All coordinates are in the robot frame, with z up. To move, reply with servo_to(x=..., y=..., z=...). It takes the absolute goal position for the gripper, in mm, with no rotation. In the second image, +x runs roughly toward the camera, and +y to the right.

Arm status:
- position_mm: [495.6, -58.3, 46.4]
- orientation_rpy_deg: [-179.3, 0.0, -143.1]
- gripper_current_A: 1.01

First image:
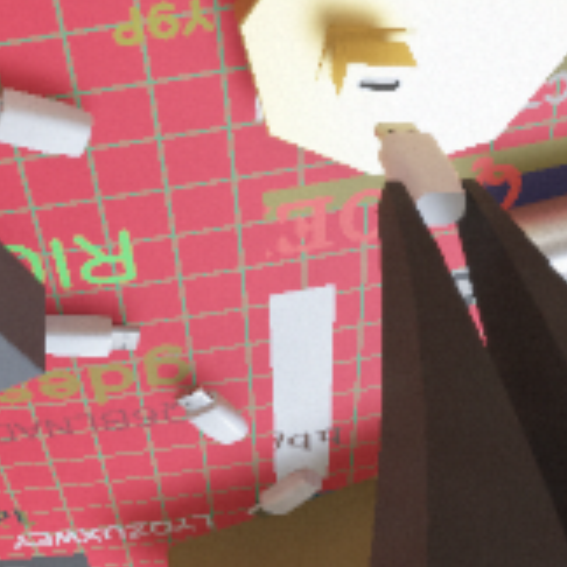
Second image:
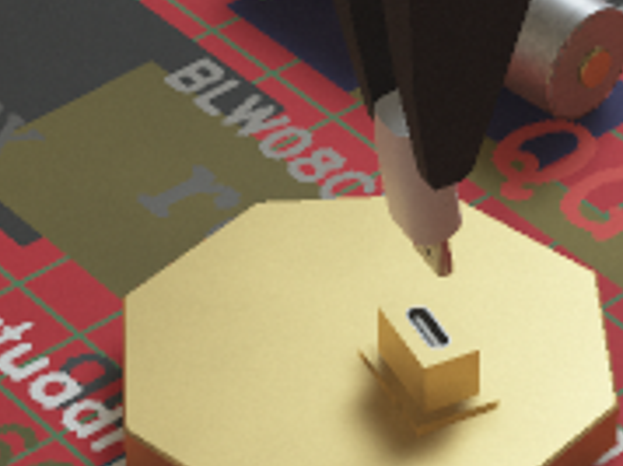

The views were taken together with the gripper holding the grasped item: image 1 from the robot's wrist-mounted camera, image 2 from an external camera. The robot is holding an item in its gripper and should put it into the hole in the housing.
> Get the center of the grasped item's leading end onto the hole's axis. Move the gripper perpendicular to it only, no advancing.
servo_to(x=496.0, y=-59.0, z=46.4)
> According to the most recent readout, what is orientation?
[-179.3, 0.0, -143.1]
